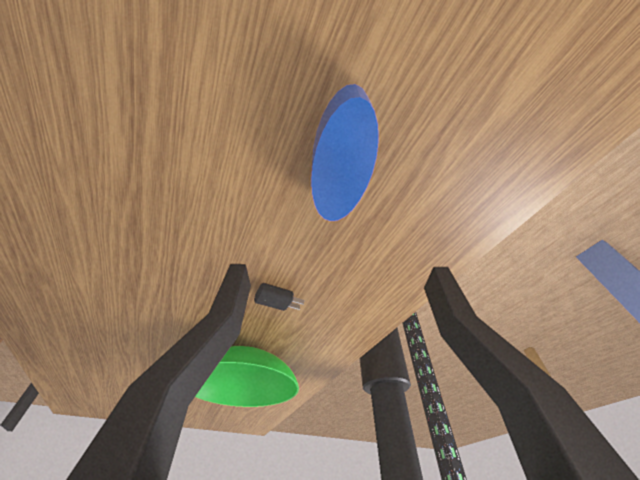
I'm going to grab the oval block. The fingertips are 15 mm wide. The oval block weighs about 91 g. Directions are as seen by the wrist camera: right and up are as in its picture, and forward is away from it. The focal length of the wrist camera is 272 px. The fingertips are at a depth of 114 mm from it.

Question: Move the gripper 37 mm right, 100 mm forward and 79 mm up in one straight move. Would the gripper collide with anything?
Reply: Yes
